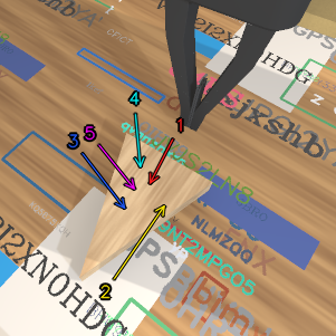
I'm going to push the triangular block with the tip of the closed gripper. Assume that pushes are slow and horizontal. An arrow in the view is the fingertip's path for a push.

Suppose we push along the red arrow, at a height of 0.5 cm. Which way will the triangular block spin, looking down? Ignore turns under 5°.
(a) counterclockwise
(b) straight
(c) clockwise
b
